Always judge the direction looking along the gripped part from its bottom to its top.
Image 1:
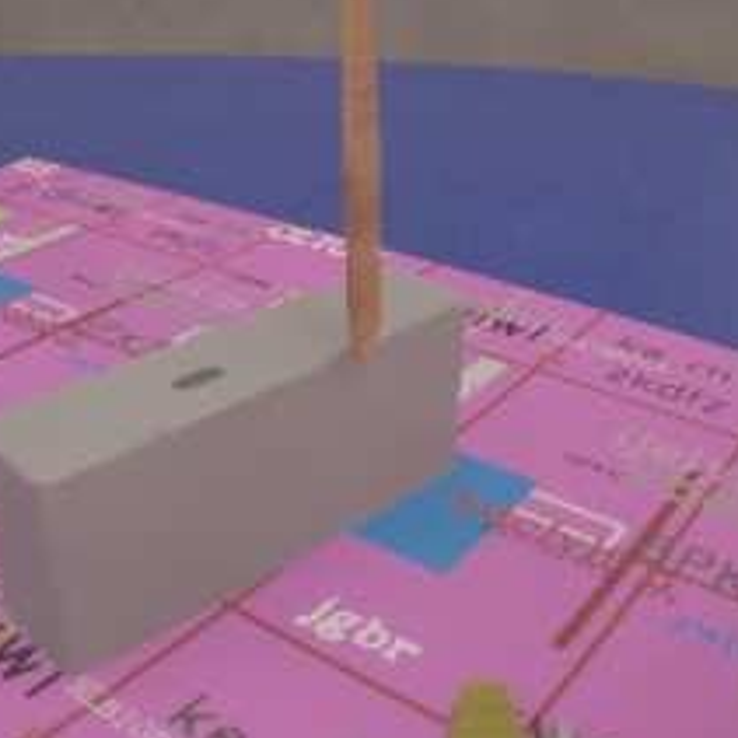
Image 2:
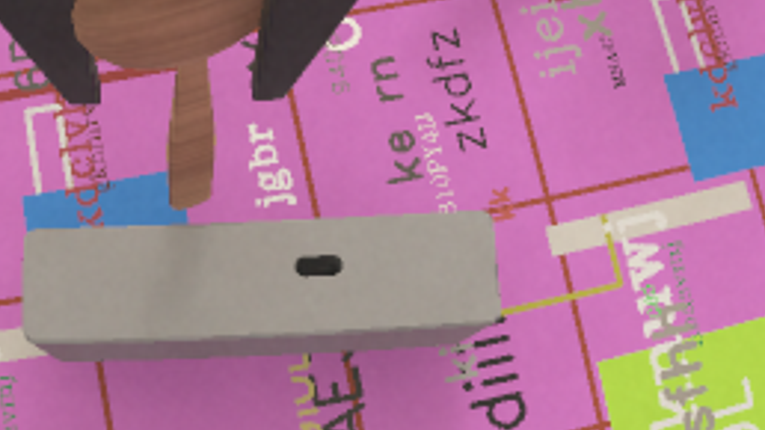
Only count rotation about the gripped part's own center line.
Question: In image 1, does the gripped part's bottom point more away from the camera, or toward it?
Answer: away

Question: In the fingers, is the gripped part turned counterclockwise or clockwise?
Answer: clockwise

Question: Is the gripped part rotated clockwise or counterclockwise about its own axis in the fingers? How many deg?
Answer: 17 deg clockwise
